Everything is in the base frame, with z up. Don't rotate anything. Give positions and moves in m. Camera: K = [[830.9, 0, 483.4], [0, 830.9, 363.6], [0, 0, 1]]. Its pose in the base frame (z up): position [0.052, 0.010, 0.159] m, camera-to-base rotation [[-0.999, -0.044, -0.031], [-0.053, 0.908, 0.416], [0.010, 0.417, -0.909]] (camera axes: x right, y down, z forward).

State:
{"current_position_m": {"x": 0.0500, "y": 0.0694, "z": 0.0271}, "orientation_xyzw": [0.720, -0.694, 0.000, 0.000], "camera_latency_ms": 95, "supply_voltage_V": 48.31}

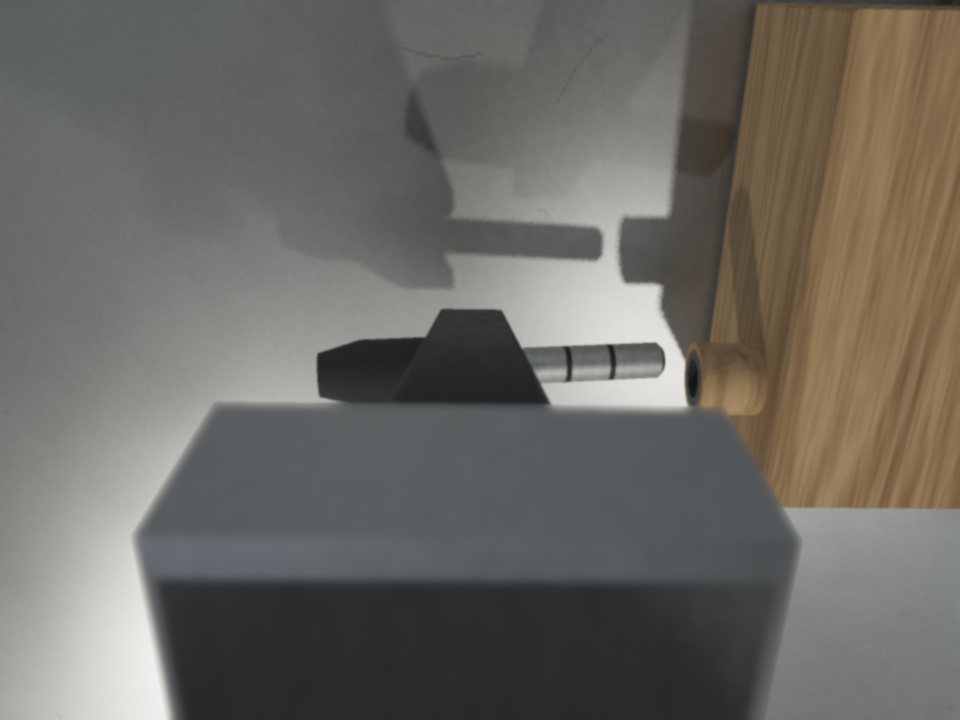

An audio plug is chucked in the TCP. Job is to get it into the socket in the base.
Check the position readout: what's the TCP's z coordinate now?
0.0271 m

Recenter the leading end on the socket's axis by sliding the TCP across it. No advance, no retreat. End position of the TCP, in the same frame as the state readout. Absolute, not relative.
{"x": 0.0499, "y": 0.0717, "z": 0.0296}

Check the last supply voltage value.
48.31 V

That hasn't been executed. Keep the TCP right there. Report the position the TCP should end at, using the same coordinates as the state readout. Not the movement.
{"x": 0.0500, "y": 0.0694, "z": 0.0271}
